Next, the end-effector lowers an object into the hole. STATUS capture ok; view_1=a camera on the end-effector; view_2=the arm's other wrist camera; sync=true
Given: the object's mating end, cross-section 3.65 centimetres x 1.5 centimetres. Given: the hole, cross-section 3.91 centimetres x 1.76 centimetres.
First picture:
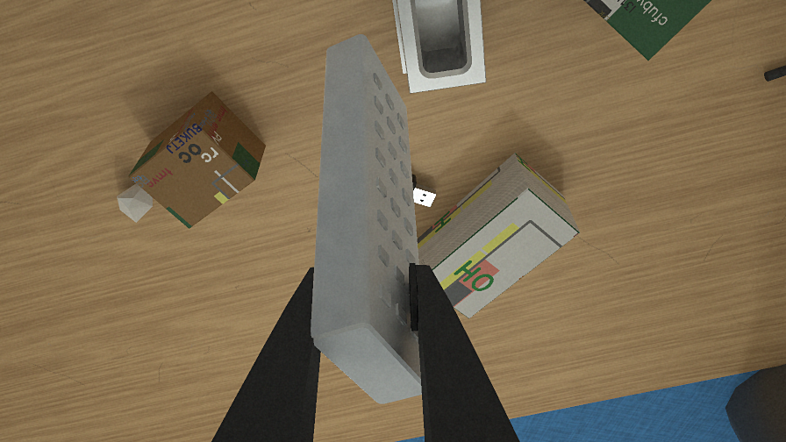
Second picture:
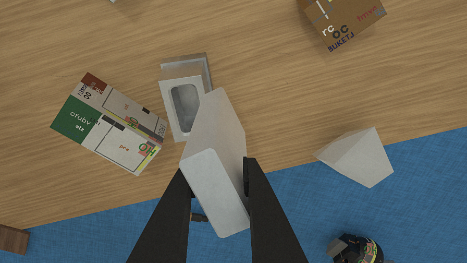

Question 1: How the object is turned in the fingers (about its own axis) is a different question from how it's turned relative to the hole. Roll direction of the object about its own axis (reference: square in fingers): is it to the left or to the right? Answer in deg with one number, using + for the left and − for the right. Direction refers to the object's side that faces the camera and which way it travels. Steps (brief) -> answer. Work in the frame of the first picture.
Across its tip, its midline runs from (351, 87) to (385, 73)
Square in the fingers, that would run from (349, 80) to (387, 79)
So it's rolled about 25° to the left
=> 25
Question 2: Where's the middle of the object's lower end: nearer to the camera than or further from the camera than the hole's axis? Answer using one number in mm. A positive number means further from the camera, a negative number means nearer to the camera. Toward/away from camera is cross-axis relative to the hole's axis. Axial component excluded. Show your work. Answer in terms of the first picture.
The first picture: tip at (368, 80), hole at (441, 23)
The second picture: tip at (224, 115), hole at (187, 110)
Let g be the gap along the axis, d the offset away from the first picture's camera, and s the offset to the right in the first picture
s ≈ -28.8 mm
In the first picture it looks 11.0 mm out along the axis: 0.31 g + 0.94 d + 0.18 s = 11.0
In the second picture it looks -1.7 mm out along the axis: 0.49 g - 0.82 d + 0.29 s = -1.7
Solving: g = 27.3 mm, d = 8.2 mm
=> 8.2
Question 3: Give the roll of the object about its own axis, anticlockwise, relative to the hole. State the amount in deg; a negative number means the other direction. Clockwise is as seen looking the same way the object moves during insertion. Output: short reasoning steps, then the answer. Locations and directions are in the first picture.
Across its tip, its midline runs from (351, 87) to (385, 73)
Matched to the hole, that would run from (349, 82) to (387, 77)
So it's rolled about 17° anticlockwise
=> 17
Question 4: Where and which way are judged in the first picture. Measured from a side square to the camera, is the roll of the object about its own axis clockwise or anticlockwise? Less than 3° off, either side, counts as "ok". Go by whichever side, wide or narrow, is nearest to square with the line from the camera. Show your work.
Across its tip, its midline runs from (351, 87) to (385, 73)
Square to the camera, that would run from (349, 80) to (387, 80)
So it's rolled about 26° anticlockwise
=> anticlockwise
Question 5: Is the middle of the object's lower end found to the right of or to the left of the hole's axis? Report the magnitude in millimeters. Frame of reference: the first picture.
left, 28.8 mm
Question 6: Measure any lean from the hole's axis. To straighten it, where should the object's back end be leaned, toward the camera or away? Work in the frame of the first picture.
It should be leaned toward the camera.
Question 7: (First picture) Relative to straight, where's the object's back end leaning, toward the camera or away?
It's leaning away from the camera.
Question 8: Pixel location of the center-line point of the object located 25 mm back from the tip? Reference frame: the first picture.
(368, 125)
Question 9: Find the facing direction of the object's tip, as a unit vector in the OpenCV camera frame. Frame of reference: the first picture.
[-0.04, -0.75, 0.67]
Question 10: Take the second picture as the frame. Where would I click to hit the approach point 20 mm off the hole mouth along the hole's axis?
(184, 124)
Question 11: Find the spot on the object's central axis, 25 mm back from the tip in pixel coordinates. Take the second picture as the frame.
(223, 126)
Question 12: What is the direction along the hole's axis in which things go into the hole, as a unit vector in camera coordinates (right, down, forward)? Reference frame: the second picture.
[-0.01, -0.53, 0.85]
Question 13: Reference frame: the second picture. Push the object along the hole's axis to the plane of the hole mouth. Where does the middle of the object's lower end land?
(224, 96)
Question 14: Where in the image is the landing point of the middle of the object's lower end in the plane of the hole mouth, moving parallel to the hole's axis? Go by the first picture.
(369, 53)
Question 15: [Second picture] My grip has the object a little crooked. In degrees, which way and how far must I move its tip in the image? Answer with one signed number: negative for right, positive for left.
3°
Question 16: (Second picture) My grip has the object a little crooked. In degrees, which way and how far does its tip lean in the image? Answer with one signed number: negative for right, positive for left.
-3°
